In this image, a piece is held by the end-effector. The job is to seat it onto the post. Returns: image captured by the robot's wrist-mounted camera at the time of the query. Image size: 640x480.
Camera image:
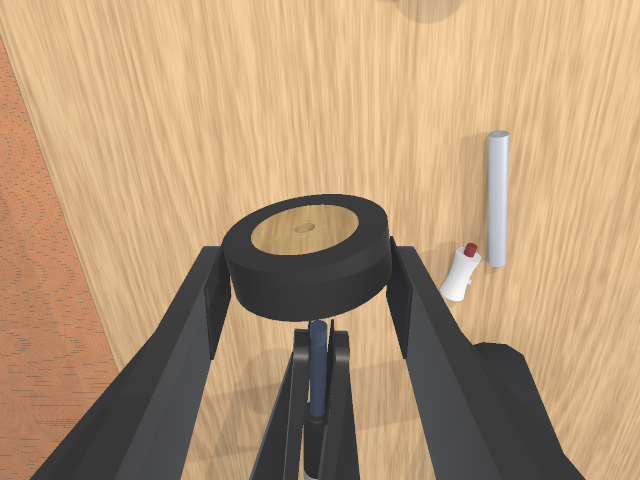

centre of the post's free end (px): (318, 326)
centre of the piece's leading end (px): (313, 275)
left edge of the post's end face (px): (310, 326)
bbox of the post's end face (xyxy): [310, 320, 327, 332]
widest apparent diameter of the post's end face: 17 px
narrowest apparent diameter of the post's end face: 12 px
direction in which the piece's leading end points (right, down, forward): [0.15, 0.87, 0.46]
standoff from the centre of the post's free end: 24.3 mm
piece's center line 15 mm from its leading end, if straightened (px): (313, 234)
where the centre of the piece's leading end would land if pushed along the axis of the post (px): (312, 332)
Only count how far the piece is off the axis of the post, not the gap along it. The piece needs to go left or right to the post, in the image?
Right
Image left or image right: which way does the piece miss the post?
Image left
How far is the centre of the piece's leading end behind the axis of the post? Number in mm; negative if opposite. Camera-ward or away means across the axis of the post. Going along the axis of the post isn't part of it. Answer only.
-2.9
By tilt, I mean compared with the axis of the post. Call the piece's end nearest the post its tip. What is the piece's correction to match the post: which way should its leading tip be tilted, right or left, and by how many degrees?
Left, 10 degrees
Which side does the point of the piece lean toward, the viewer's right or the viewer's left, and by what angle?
The viewer's right, 10°
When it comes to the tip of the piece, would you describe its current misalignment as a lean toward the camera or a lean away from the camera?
Toward
